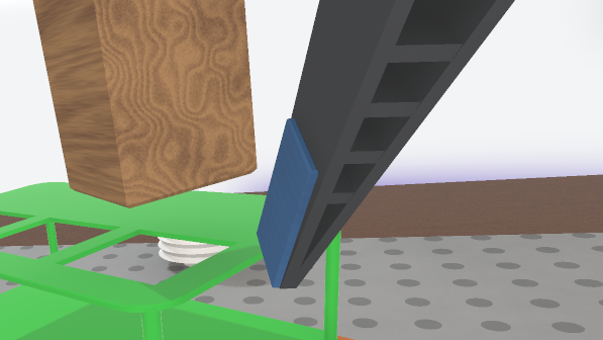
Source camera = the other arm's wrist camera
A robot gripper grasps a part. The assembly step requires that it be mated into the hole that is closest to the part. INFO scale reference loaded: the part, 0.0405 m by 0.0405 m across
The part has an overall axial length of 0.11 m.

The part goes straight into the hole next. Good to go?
No. Swing the part's top 3 degrees right, pivoting on its tip. Twist it 21 degrees counterclockwise, as seen from its top. Move the part 5 mm left and 2 mm to the far side. Then slide it straight in.
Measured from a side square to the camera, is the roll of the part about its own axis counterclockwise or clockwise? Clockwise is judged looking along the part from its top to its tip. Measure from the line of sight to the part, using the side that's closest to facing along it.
Counterclockwise
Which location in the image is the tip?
(157, 182)
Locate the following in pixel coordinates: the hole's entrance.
(145, 253)
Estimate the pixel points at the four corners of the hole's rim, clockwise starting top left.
(54, 263), (139, 229), (238, 242), (154, 285)
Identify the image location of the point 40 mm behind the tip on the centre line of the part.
(137, 36)
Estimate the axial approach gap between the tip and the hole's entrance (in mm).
22 mm
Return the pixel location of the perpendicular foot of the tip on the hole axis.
(139, 183)
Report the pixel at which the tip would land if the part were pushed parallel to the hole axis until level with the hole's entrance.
(163, 253)
